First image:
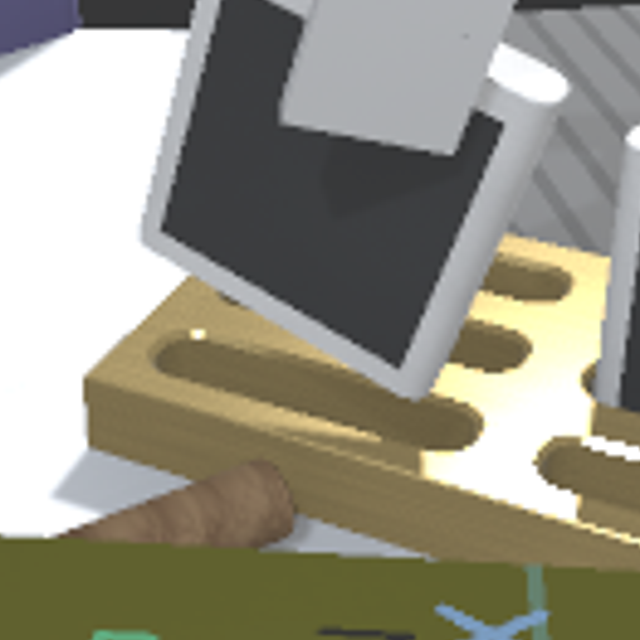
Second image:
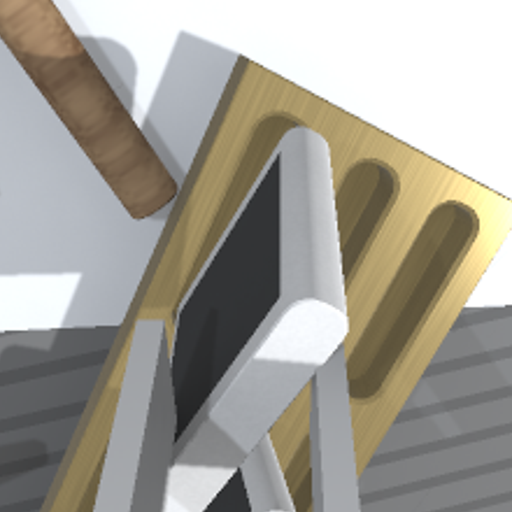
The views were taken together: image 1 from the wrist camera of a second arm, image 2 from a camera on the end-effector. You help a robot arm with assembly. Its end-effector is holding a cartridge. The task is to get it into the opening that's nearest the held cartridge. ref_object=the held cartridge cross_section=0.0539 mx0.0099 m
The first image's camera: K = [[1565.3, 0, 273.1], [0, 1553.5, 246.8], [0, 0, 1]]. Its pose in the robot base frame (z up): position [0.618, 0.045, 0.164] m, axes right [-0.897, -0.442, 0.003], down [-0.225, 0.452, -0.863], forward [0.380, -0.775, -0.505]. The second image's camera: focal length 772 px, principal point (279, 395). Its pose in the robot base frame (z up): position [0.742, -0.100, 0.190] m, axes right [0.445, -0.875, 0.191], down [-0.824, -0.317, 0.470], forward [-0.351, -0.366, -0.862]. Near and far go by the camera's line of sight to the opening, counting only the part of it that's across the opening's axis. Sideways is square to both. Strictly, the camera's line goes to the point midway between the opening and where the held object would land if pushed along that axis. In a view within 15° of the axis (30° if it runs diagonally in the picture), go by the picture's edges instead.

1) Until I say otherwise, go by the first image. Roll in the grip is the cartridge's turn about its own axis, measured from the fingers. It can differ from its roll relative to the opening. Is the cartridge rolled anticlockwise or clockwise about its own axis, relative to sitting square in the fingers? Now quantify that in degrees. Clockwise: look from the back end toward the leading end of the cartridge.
31° clockwise
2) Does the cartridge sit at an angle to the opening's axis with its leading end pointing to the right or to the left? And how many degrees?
14° left
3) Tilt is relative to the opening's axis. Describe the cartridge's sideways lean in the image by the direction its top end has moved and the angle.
Right, 14°
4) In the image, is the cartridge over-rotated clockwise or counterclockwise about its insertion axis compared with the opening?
clockwise
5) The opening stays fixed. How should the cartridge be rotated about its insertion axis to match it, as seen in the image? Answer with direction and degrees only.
counterclockwise 2 degrees
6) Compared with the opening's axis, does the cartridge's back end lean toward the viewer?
yes
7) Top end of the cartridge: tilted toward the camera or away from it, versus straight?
Toward
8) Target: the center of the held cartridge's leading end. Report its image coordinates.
(284, 305)
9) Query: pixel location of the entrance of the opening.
(310, 386)
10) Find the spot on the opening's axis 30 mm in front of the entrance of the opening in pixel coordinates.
(313, 228)
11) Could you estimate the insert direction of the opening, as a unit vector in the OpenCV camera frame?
[0.00, 0.86, 0.50]
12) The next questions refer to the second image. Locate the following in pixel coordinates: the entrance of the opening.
(237, 235)
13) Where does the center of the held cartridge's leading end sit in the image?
(247, 236)
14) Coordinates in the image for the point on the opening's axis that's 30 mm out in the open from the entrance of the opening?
(258, 278)
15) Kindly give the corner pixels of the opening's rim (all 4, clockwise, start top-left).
(266, 107), (315, 133), (211, 346), (164, 328)
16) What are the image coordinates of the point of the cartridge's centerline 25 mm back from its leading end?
(243, 305)
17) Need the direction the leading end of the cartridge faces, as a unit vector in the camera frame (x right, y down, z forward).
[0.00, -0.67, 0.74]
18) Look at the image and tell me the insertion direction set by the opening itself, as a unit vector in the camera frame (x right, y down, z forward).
[-0.19, -0.47, 0.86]
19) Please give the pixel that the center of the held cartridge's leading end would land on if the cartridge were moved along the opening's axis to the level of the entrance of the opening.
(237, 216)
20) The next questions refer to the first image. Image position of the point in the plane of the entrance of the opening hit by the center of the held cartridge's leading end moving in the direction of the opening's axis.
(284, 386)
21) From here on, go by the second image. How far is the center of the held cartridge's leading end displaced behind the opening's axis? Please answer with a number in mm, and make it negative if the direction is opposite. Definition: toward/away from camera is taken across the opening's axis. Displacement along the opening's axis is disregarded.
-3.9
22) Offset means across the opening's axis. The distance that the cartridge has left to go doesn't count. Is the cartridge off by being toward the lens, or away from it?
Toward the lens, 3.9 mm.
